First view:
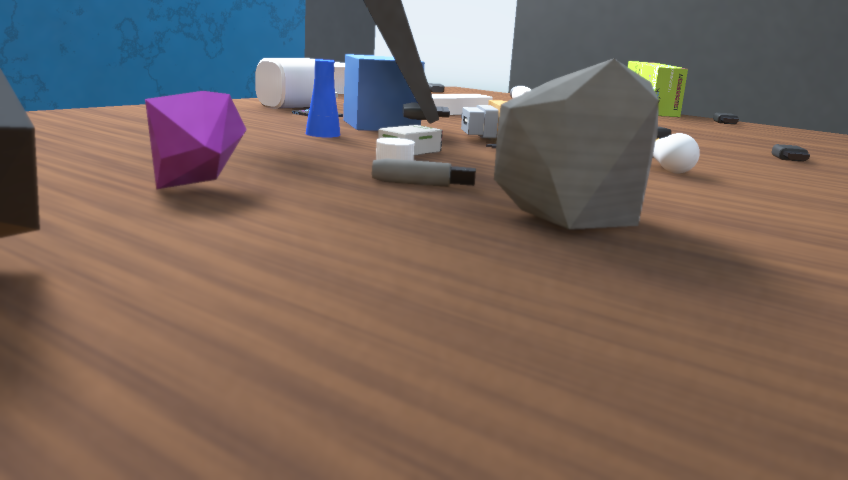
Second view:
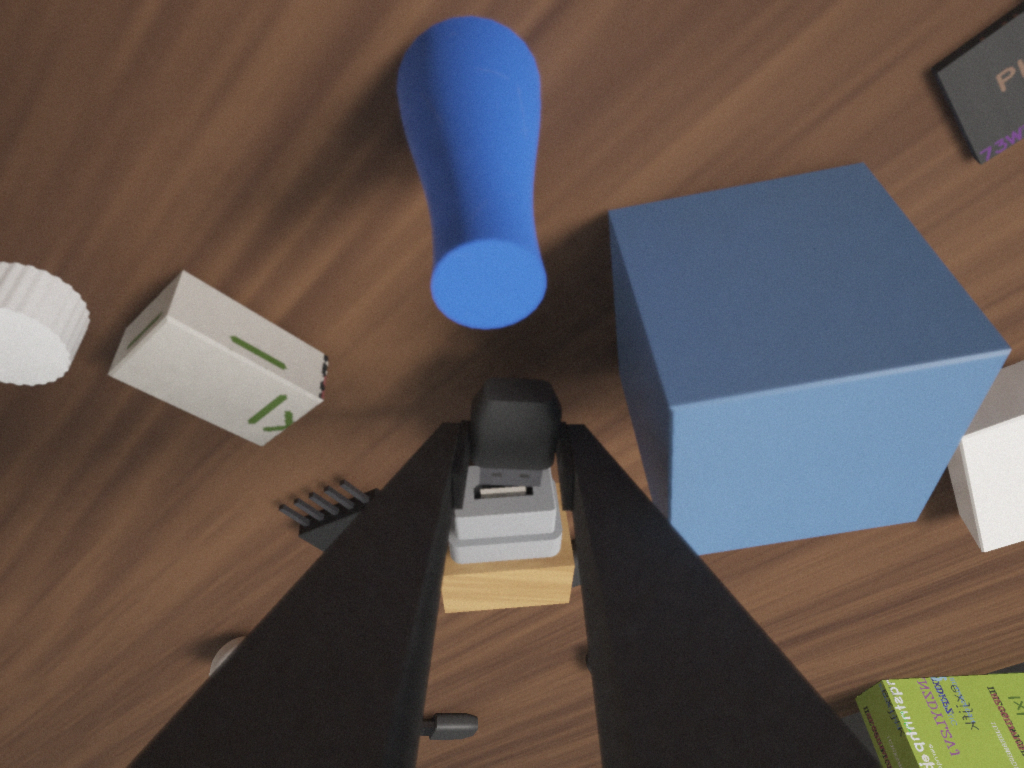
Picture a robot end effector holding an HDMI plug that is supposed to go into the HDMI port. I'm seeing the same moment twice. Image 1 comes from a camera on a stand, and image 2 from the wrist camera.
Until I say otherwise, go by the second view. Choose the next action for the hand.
Tilt the HDMI plug's back end 3° to the left, pivoting on its tip. Roll it 6° anticlockwise, as seen from its back end. Shift the HDMI plug 1.6 mm to the left and 4.6 mm further from the camera. Then push it straight in.
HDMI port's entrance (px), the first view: (465, 120)
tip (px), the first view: (448, 112)
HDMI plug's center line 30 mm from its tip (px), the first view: (404, 110)
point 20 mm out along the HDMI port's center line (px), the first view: (436, 119)
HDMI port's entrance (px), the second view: (503, 488)
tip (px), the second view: (509, 478)
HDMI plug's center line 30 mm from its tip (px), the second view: (518, 392)
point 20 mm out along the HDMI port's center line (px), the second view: (502, 439)
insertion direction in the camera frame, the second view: [0.00, 0.66, 0.75]
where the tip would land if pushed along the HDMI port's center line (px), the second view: (509, 504)
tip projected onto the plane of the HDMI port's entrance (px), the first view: (465, 113)
